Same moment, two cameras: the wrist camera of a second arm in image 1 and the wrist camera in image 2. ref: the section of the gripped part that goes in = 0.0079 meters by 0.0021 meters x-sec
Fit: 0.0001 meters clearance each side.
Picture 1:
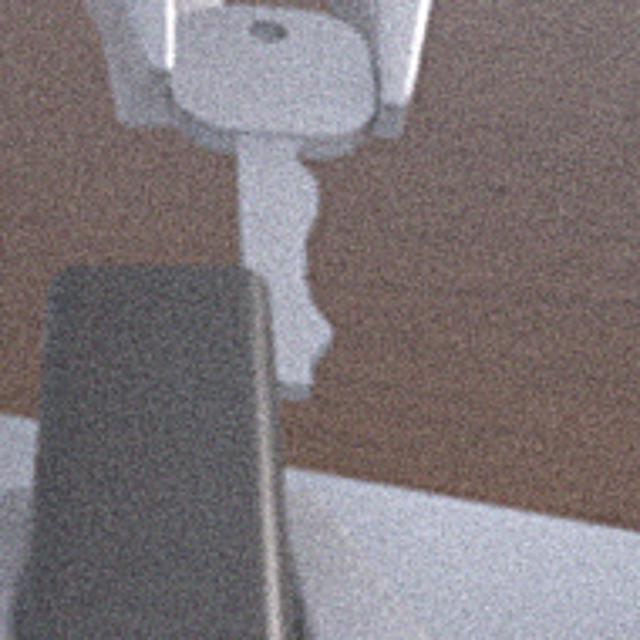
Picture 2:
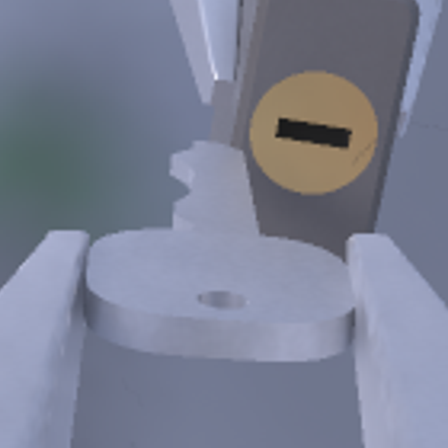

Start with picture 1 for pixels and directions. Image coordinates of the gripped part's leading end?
(296, 390)
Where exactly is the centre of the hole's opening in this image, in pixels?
(160, 412)
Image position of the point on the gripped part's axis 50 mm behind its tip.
(266, 44)
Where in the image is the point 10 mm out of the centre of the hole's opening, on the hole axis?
(160, 331)
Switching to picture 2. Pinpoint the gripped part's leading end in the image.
(204, 150)
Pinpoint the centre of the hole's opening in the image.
(313, 133)
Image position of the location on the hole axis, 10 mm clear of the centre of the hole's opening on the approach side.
(320, 162)
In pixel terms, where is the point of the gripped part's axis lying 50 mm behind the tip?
(221, 317)
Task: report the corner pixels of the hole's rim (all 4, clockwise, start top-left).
(278, 117), (352, 129), (348, 149), (275, 137)
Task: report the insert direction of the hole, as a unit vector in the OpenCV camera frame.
[0.01, -0.26, 0.97]
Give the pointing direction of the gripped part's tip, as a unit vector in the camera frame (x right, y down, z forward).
[-0.01, -0.21, 0.98]
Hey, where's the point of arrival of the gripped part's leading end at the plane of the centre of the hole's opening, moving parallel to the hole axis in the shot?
(203, 136)
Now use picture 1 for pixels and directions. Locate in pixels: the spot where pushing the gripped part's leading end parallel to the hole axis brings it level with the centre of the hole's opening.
(299, 432)
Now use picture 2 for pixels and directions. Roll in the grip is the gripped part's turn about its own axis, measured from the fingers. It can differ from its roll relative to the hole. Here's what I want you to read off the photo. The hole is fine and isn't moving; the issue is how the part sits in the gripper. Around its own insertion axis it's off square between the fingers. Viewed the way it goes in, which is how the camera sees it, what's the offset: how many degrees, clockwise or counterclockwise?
4 degrees clockwise
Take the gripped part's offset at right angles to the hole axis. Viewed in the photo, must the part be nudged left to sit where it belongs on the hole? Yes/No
No
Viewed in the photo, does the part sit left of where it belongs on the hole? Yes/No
Yes
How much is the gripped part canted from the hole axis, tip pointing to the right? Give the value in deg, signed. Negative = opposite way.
-1
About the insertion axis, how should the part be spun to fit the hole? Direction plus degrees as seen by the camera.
CW 6°
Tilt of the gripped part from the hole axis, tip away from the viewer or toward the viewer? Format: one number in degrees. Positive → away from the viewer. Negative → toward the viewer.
3
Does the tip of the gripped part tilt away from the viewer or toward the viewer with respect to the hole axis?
away
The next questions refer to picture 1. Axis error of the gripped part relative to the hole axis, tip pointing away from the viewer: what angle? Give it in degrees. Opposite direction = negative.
3
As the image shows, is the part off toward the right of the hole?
Yes
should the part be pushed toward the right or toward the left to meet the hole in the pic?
toward the left
